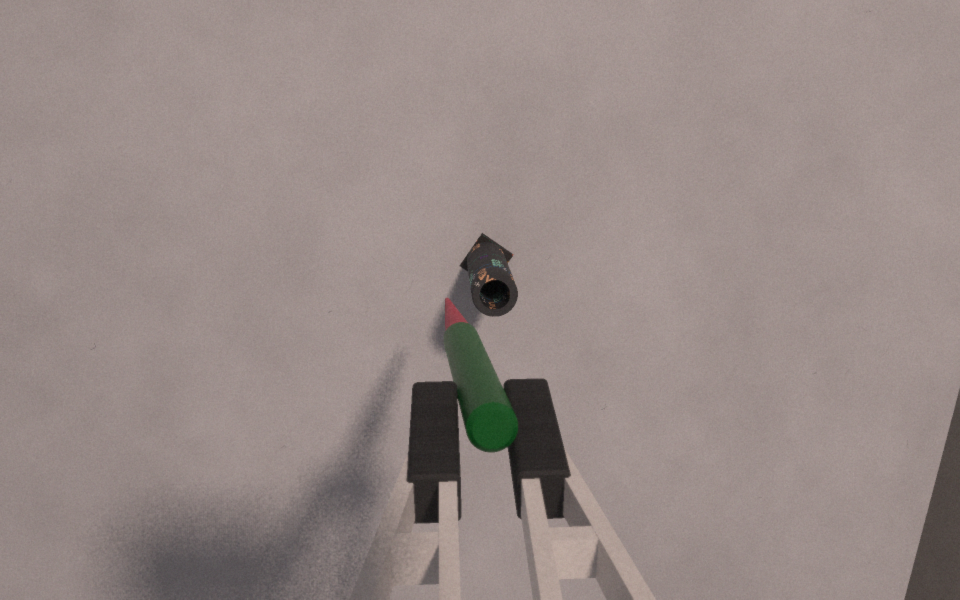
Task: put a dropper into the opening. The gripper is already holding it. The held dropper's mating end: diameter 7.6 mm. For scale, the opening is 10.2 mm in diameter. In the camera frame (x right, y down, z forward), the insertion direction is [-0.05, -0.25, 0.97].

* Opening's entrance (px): (494, 294)
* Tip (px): (447, 300)
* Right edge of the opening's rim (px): (510, 294)
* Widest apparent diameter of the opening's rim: 31 px
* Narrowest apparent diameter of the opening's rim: 30 px
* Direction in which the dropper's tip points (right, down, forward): [-0.10, -0.18, 0.98]
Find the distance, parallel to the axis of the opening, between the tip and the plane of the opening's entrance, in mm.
Unclear when looking along the axis: roughly 0 to 20 mm. A side view would help.
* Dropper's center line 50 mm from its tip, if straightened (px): (448, 349)
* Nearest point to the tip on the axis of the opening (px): (497, 303)
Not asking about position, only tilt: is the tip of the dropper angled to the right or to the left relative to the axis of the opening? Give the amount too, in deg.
Left, 3 degrees
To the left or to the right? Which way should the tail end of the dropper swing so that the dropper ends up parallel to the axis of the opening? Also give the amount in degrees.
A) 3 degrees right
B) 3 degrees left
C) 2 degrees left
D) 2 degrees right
B
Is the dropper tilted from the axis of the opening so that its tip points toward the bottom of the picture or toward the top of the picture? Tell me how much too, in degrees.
Down, 4 degrees
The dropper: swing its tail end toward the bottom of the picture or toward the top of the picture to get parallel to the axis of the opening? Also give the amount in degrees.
Down, 4 degrees
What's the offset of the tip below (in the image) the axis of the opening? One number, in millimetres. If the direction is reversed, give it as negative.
-1.3
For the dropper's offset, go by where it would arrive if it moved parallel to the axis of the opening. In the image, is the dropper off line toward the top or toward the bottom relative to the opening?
Toward the top
